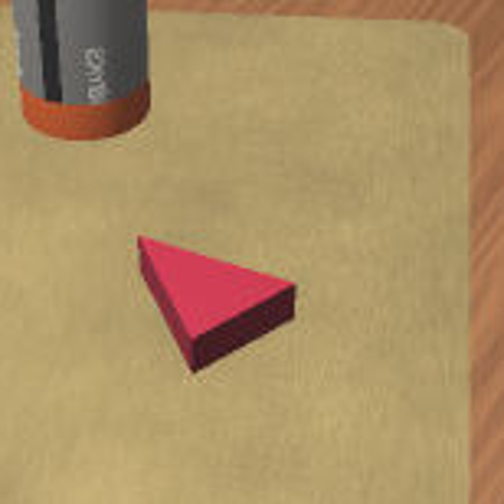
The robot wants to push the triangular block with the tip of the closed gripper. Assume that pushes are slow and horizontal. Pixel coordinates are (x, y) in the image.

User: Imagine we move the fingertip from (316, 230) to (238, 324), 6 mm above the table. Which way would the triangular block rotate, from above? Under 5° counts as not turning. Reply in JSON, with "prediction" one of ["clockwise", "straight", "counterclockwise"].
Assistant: {"prediction": "clockwise"}
